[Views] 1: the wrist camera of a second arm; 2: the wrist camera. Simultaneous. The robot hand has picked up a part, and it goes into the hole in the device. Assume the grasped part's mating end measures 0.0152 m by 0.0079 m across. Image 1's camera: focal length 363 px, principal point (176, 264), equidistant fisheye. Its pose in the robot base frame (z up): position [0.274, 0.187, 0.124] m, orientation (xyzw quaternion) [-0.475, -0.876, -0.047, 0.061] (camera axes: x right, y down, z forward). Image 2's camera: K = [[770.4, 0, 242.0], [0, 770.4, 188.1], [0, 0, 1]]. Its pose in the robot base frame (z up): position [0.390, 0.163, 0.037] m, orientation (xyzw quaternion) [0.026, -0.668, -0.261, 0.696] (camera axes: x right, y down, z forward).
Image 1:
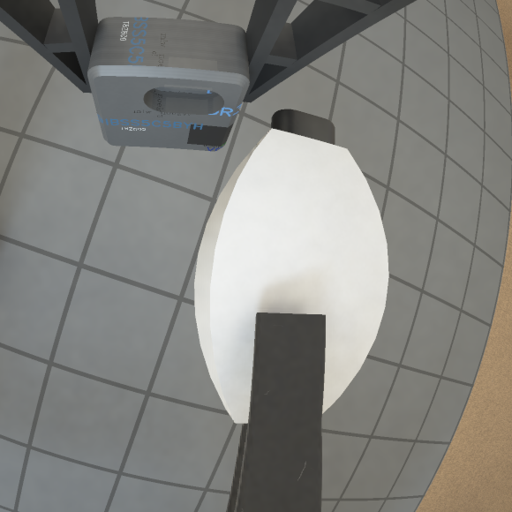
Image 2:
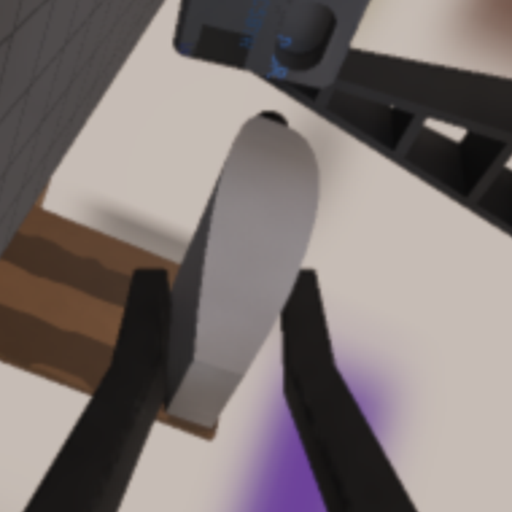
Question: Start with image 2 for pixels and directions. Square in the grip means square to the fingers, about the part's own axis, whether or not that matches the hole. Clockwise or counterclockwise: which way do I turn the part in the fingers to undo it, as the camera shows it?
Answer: counterclockwise
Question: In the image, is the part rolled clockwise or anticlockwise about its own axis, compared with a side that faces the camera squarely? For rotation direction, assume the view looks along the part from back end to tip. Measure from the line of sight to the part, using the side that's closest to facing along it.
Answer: clockwise
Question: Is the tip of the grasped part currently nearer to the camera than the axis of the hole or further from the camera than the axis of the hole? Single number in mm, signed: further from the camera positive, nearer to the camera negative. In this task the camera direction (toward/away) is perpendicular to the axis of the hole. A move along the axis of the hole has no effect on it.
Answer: 26.2
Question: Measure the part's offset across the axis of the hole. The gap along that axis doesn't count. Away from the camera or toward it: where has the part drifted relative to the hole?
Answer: Away from it
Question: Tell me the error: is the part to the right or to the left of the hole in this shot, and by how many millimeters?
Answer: To the left, 7.1 millimeters
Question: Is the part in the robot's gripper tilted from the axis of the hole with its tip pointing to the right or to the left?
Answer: right
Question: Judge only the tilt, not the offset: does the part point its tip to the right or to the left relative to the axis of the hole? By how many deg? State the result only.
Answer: 6° right
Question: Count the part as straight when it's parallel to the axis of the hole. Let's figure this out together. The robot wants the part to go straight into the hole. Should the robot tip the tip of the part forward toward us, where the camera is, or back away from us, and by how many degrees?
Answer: Forward toward us, 6 degrees.
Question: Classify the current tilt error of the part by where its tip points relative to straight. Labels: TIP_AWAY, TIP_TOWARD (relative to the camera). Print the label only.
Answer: TIP_AWAY
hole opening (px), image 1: (183, 101)
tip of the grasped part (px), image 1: (303, 120)
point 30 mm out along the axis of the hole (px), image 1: (178, 237)
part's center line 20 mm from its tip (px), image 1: (299, 205)
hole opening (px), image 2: (304, 38)
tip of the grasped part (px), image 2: (265, 135)
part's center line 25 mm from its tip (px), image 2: (246, 214)
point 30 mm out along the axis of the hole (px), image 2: (302, 151)
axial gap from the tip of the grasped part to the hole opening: 1.0 mm
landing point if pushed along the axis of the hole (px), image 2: (265, 131)
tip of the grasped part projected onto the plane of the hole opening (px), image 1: (303, 116)
